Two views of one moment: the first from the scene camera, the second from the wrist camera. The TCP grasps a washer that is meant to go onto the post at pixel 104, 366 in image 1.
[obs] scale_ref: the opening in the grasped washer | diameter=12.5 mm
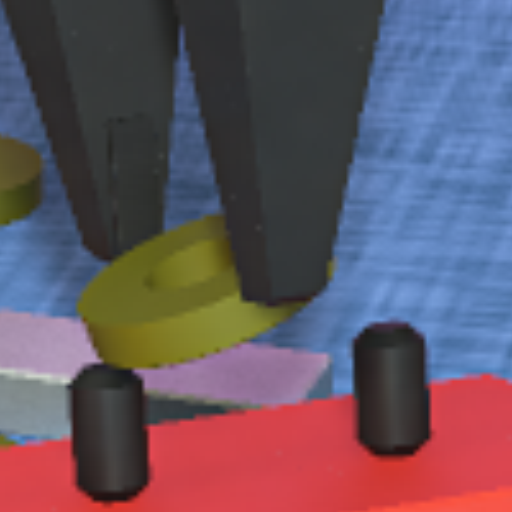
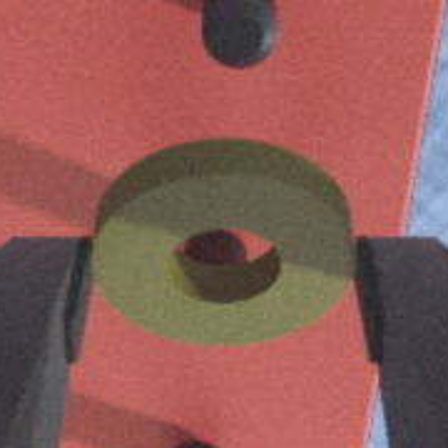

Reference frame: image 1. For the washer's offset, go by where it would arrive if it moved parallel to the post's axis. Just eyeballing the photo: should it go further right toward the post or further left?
It should go further left.
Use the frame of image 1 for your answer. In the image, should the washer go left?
Yes
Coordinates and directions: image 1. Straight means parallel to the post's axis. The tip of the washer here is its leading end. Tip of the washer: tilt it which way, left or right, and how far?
17° to the left
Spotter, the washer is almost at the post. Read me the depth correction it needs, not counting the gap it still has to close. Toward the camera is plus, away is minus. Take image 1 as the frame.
+5.2 mm
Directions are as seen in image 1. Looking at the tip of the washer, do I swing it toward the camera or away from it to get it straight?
Toward
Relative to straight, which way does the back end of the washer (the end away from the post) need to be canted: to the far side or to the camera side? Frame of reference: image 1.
Far side
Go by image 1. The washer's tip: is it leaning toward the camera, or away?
away
